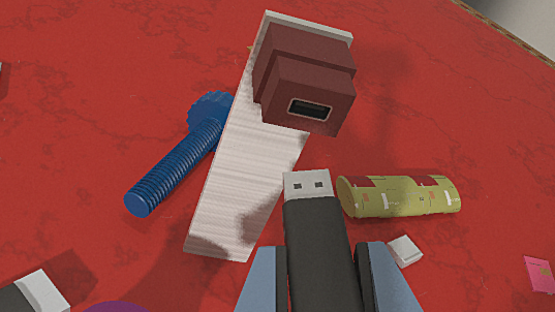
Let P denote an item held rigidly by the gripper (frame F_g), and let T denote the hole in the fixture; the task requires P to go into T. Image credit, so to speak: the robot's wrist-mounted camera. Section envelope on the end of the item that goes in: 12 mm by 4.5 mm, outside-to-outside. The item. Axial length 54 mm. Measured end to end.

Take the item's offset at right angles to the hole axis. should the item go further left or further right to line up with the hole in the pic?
further right

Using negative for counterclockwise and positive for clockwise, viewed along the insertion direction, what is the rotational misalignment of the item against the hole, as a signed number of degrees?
-19.7°

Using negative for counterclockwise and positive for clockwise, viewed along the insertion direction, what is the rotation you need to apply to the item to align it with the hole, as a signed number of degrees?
+19.7°

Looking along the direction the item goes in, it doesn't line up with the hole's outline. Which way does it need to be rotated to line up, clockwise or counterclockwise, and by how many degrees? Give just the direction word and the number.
clockwise 19.7

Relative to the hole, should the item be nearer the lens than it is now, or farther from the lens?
Farther

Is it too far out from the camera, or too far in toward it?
Too far in toward the camera, 2.2 mm.

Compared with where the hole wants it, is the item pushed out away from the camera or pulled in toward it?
Pulled in
